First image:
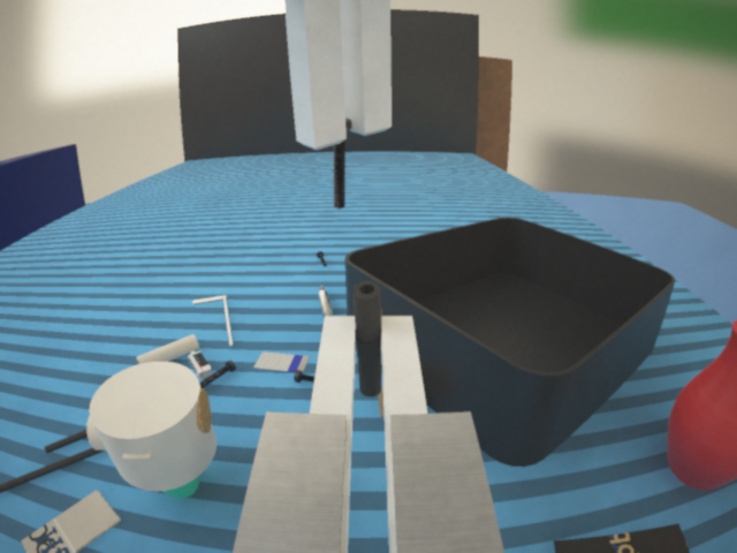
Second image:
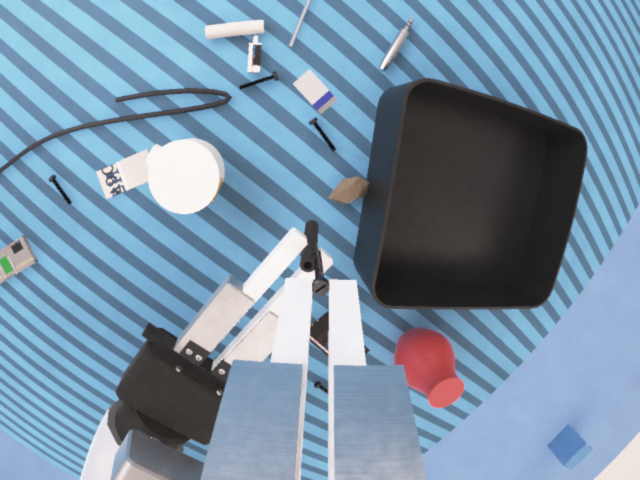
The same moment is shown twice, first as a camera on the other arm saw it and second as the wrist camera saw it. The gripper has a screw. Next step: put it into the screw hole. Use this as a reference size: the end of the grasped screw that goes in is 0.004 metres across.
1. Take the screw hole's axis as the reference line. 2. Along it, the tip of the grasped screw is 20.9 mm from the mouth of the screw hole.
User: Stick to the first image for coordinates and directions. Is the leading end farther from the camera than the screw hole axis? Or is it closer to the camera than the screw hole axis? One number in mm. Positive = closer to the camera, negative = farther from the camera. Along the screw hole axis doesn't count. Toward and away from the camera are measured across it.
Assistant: -18.9
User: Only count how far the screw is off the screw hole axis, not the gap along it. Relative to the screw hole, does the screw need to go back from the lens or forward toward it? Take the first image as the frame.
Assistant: Forward toward the lens, 18.9 mm.
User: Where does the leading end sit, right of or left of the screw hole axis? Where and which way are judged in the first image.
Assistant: Left
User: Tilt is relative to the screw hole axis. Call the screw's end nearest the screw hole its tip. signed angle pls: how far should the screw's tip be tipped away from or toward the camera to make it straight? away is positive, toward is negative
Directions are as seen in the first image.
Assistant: +2.8°
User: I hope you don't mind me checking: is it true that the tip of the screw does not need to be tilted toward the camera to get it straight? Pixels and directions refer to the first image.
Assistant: Yes
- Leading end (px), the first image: (339, 206)
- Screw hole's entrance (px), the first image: (367, 289)
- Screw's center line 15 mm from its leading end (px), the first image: (339, 164)
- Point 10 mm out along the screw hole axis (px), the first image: (366, 264)
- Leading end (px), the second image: (317, 253)
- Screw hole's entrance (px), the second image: (308, 265)
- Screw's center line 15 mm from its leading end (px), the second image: (318, 269)
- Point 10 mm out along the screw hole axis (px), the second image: (307, 275)
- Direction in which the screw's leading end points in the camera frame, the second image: [-0.06, -0.45, 0.89]
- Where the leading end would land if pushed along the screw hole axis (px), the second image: (318, 234)
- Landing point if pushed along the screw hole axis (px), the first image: (343, 257)
